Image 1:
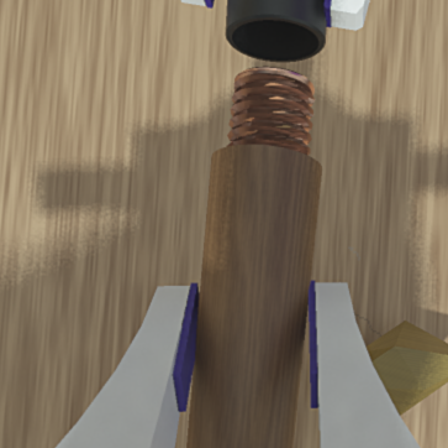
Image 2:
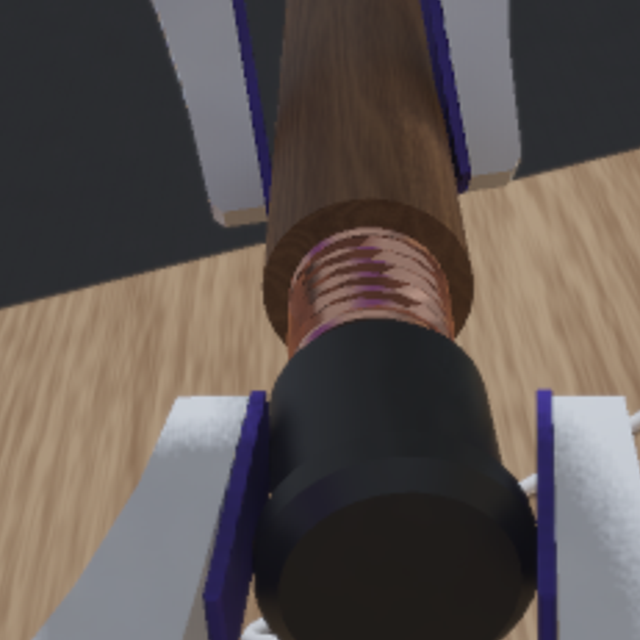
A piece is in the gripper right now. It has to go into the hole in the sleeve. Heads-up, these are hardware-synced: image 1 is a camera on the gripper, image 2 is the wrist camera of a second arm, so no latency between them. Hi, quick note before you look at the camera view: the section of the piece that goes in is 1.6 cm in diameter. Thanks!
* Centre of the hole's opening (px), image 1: (275, 41)
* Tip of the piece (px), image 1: (274, 83)
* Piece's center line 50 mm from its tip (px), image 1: (250, 343)
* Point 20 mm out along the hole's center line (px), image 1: (270, 142)
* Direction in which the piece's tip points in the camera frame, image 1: [0.08, -0.99, 0.15]
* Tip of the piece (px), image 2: (373, 383)
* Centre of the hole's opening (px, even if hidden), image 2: (378, 410)
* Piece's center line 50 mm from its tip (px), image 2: (361, 137)
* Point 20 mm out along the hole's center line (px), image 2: (363, 294)
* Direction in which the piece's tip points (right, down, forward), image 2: [0.11, 0.56, -0.82]
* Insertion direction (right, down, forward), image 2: [0.16, 0.54, -0.83]
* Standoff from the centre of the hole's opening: 7.5 mm
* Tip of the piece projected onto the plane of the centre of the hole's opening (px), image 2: (379, 430)
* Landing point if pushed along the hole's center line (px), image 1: (276, 46)
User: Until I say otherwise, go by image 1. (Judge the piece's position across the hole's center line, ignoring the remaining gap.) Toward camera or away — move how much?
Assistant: 2.1 mm toward the camera.
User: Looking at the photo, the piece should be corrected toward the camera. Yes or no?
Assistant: Yes
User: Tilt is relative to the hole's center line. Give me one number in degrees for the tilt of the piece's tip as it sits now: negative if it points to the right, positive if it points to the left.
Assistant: -3°
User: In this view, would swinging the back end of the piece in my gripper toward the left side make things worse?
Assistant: Yes
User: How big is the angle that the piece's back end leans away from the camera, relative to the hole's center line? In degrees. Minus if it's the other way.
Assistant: -1
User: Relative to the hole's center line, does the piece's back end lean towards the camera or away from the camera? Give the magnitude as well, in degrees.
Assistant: Towards, 1 degree
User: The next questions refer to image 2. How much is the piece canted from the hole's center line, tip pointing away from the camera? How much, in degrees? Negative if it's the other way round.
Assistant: +1
